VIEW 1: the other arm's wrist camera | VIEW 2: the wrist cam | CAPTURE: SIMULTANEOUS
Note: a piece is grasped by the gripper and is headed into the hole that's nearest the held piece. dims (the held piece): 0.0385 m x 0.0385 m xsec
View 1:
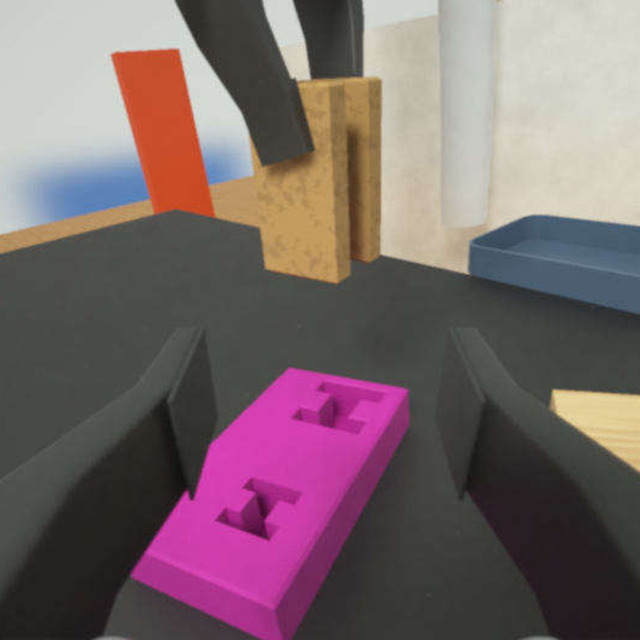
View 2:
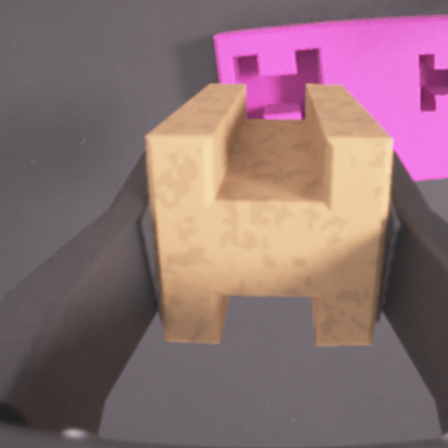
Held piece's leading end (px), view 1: (324, 264)
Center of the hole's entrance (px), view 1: (339, 404)
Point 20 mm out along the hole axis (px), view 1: (336, 372)
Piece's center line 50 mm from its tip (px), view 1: (317, 147)
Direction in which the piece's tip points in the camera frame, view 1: [0.05, 0.85, 0.53]
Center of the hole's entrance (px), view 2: (280, 95)
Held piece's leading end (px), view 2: (275, 146)
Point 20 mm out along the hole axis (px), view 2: (279, 104)
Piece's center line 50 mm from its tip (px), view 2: (271, 204)
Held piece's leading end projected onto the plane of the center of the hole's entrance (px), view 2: (277, 96)
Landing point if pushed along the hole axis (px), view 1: (339, 402)
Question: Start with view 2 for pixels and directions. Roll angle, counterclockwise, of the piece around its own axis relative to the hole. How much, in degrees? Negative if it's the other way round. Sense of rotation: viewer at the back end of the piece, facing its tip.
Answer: -6
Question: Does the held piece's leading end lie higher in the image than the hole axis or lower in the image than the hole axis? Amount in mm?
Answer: Lower, 0.7 mm
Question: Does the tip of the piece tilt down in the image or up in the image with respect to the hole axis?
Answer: Down
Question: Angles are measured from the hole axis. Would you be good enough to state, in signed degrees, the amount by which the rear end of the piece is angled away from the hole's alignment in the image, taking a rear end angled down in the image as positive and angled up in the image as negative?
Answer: -3°
